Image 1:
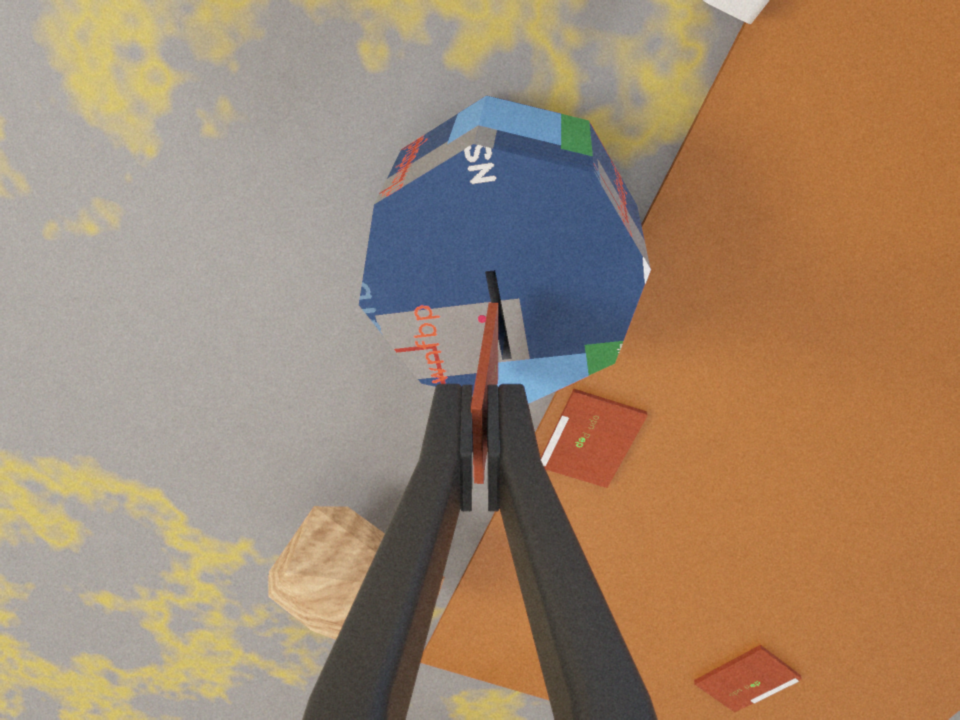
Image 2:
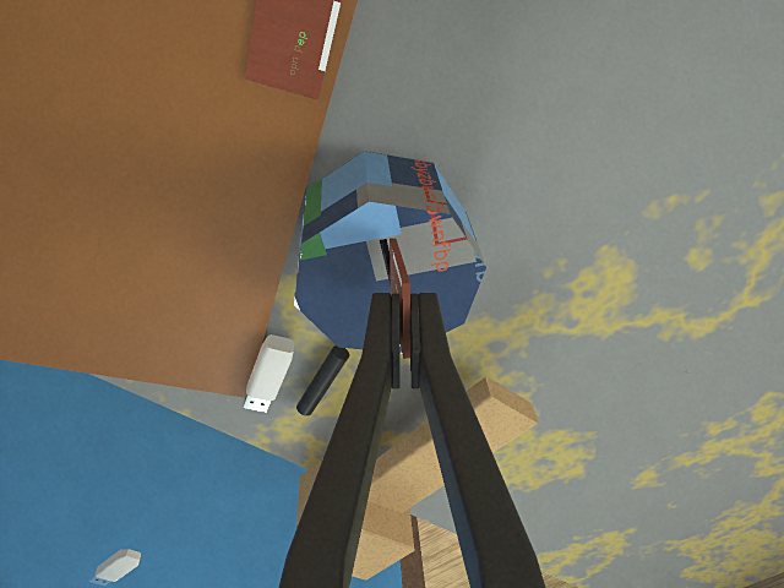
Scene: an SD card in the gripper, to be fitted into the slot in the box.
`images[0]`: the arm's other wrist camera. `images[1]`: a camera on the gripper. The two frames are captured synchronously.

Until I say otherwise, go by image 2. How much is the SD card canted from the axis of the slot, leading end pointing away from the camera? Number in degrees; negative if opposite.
+11

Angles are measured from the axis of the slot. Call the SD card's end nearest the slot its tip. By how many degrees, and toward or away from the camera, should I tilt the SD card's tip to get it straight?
11 degrees, toward the camera.

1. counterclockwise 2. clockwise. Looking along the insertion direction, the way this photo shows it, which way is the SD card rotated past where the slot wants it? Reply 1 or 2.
2

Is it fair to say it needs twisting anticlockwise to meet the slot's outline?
Yes

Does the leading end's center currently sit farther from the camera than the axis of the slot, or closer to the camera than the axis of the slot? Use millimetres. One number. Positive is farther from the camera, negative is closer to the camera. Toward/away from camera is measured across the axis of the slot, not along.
-3

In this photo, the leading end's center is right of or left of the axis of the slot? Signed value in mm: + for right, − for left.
+1

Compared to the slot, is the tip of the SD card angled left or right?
Left.

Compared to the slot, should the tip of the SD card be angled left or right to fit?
Right.
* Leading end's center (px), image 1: [493, 342]
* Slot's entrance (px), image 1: [498, 316]
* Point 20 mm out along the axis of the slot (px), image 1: [493, 363]
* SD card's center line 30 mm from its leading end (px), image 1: [478, 440]
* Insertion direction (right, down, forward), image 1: [0.08, -0.55, 0.83]
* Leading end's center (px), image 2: [393, 272]
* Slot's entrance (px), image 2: [389, 268]
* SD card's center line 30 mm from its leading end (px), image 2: [405, 319]
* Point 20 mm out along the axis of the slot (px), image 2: [394, 306]
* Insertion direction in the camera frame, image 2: [-0.08, -0.63, 0.78]
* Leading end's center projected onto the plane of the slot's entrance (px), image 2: [391, 260]
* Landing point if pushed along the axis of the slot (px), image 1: [495, 328]
